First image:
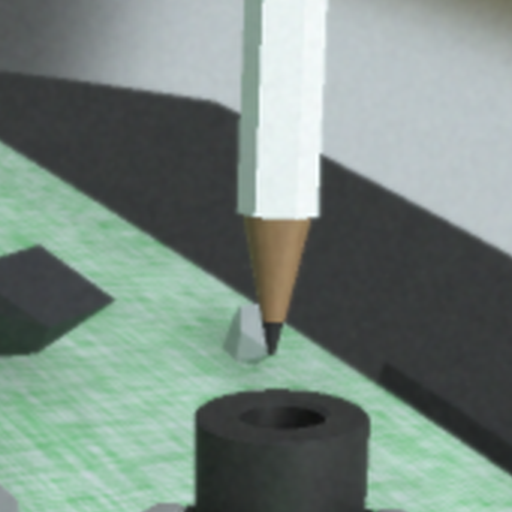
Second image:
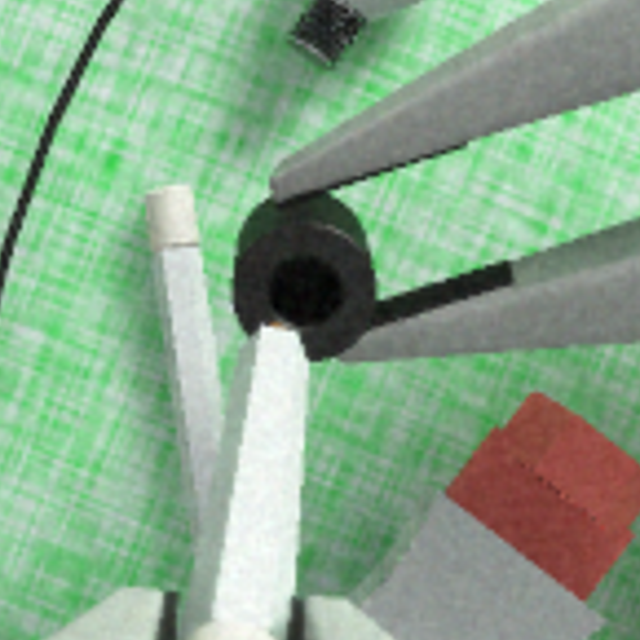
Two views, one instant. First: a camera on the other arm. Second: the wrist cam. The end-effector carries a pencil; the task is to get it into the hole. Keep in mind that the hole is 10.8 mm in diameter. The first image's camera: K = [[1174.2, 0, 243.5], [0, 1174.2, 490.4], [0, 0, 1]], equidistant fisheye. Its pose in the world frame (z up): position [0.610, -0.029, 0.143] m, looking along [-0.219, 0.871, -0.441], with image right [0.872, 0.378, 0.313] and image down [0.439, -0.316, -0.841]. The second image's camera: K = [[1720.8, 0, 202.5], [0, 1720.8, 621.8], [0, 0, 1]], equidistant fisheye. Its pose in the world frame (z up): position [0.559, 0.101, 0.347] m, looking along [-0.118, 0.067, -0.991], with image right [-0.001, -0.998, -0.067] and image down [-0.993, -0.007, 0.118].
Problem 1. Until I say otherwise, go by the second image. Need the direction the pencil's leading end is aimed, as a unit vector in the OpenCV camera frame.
[0.07, -0.42, 0.91]
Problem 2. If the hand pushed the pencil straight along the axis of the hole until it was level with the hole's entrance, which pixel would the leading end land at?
(277, 314)
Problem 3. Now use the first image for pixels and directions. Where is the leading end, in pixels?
(271, 354)
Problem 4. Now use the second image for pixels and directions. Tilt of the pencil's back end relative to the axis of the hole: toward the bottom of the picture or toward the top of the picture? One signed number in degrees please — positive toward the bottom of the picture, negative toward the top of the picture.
-1
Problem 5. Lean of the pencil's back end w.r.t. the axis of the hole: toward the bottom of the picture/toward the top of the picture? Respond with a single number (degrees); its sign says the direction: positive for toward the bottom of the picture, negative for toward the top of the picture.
-1
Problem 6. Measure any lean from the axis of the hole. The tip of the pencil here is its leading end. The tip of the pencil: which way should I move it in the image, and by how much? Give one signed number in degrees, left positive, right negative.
2°
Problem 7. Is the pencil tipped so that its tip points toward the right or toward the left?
Its tip points toward the right.
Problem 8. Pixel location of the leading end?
(277, 325)
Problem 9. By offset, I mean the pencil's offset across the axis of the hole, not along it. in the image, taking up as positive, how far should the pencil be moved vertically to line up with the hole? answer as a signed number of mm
+3.2 mm
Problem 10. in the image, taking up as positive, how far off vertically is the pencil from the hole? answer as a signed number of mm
-3.2 mm
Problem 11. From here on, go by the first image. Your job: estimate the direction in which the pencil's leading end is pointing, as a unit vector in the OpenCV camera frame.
[-0.03, 0.94, 0.34]
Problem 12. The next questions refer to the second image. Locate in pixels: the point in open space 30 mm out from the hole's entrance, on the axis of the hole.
(308, 349)
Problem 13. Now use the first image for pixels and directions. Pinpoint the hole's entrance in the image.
(282, 413)
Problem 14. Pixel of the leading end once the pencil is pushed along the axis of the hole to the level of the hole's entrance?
(270, 401)
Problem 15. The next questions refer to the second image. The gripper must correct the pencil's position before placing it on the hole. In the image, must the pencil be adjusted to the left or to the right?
To the right
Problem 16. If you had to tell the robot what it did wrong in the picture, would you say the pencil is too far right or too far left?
I'd say it's too far left.
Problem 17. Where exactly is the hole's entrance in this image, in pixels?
(304, 293)
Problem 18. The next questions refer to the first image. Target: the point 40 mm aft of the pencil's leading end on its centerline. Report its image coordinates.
(283, 35)
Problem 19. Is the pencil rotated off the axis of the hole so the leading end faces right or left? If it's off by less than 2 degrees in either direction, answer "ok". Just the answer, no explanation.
ok
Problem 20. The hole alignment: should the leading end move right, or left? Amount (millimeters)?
Right, 1.5 mm
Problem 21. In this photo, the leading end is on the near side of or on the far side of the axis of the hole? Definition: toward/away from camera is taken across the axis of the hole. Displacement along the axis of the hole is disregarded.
Far side
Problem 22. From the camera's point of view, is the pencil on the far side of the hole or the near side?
The far side
